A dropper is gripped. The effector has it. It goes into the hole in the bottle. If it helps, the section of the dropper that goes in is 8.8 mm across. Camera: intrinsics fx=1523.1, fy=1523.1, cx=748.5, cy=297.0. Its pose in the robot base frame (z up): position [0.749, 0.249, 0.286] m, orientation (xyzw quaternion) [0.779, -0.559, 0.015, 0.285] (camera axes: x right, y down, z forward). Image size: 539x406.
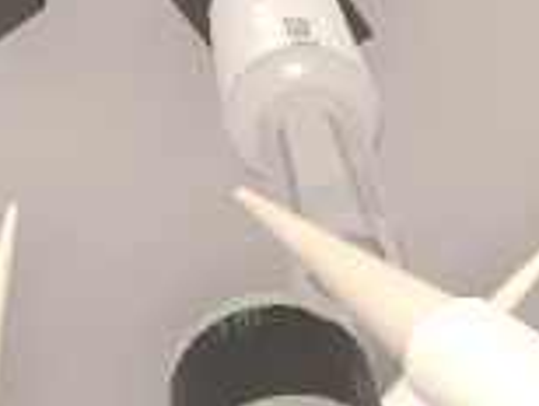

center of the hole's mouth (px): [347, 267]
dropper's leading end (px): [240, 194]
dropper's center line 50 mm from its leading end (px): [475, 365]
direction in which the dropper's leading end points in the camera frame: [-0.65, -0.36, 0.67]
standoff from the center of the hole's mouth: 1.3 mm
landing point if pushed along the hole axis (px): [240, 190]
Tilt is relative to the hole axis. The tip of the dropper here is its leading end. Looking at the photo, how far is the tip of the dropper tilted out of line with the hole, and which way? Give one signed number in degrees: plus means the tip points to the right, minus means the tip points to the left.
-21°
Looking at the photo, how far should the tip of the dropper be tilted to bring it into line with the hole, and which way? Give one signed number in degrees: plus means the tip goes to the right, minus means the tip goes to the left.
21°
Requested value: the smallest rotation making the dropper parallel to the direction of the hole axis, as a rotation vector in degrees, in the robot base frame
[-19, -8, 0]
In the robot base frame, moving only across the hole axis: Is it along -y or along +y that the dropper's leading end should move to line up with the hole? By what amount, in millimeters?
-y, 14.4 mm
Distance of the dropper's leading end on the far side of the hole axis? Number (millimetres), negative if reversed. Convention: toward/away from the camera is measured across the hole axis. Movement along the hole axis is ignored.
-12.3
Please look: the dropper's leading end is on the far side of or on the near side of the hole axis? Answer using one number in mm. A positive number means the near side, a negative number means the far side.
12.3
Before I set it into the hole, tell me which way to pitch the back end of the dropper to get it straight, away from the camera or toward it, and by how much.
Toward the camera by 2°
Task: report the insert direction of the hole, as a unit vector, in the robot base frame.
[0.00, 0.00, -1.00]
